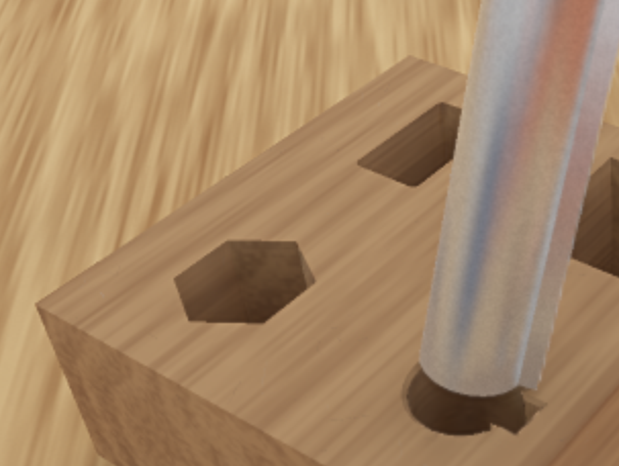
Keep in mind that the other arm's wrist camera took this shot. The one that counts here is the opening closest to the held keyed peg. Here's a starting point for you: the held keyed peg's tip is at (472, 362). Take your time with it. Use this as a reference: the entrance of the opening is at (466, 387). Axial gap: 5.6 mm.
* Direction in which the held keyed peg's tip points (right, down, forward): [-0.21, 0.84, 0.49]
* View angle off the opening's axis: 45.0°
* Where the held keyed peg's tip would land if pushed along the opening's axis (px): (474, 384)

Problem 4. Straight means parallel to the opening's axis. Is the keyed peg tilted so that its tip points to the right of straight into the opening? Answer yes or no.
no

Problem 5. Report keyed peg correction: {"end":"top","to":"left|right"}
{"end":"top","to":"left"}

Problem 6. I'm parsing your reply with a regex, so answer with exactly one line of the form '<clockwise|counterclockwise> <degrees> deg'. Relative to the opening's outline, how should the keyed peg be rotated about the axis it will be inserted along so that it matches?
clockwise 21.8 deg

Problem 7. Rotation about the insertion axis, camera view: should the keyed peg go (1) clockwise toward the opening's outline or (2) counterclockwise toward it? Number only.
1

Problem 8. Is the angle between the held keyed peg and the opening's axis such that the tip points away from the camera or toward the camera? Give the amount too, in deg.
6.8° toward
